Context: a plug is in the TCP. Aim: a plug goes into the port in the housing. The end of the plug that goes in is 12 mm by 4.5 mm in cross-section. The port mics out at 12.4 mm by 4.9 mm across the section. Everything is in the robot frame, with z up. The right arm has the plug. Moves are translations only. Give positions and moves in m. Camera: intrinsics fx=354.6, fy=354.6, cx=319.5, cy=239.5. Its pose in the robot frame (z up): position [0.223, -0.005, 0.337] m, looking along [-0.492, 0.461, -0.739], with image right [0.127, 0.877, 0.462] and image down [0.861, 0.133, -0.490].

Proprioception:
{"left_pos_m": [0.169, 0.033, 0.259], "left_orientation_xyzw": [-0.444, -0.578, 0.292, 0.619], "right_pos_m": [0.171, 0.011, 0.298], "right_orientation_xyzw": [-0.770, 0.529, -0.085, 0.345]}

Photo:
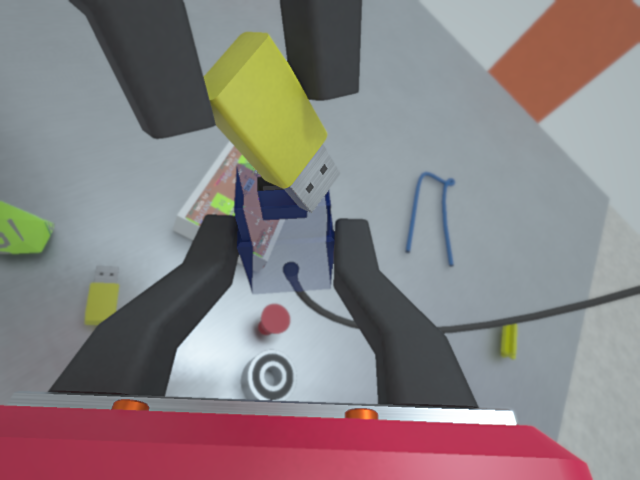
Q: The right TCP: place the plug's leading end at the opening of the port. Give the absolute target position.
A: [0.165, 0.005, 0.291]
